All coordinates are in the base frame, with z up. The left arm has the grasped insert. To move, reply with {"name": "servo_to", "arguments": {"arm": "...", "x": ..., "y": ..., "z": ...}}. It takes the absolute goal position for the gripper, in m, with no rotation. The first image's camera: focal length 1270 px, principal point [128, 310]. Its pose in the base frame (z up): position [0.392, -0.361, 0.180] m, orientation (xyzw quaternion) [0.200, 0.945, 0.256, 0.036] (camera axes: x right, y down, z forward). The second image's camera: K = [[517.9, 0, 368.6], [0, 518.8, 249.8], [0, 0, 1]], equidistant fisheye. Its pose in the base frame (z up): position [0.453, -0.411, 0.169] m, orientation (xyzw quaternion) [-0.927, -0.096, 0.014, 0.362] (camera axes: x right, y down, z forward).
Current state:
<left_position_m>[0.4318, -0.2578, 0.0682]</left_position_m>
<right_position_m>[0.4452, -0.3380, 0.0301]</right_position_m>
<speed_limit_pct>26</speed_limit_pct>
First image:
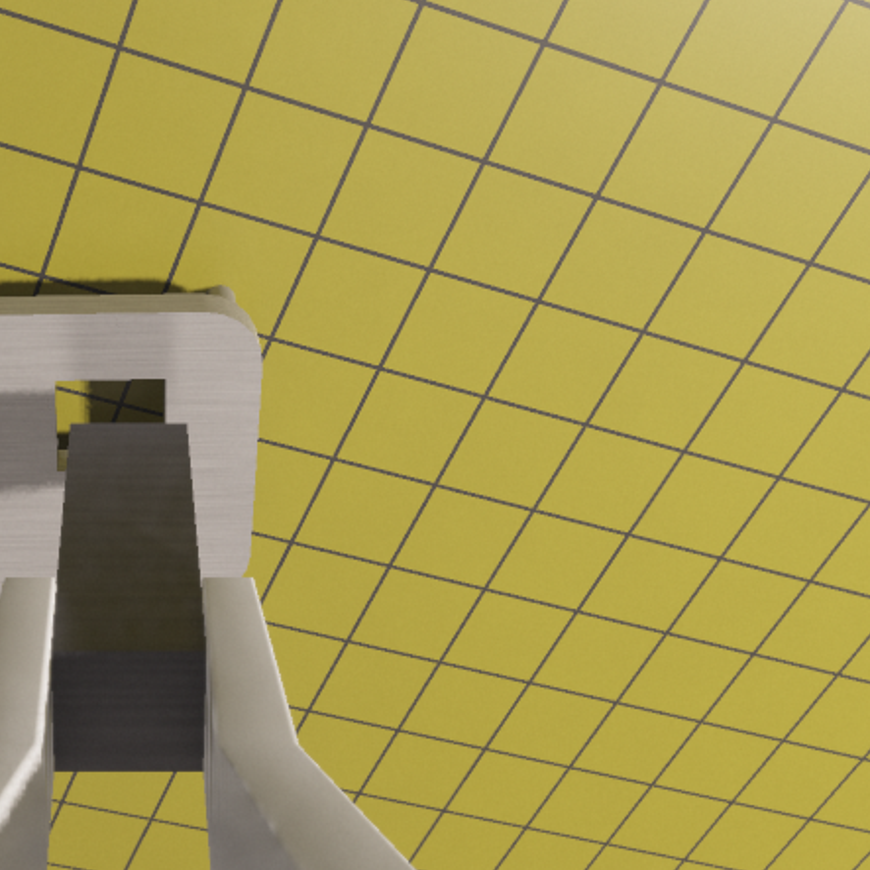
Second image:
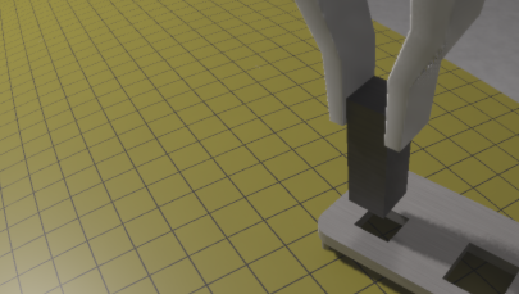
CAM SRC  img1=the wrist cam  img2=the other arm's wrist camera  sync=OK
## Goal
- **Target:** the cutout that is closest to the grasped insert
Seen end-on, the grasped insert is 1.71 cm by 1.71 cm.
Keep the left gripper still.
{"name": "servo_to", "arguments": {"arm": "left", "x": 0.4318, "y": -0.2578, "z": 0.0682}}
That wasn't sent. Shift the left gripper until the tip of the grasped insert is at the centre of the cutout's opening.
{"name": "servo_to", "arguments": {"arm": "left", "x": 0.4344, "y": -0.2576, "z": 0.0541}}
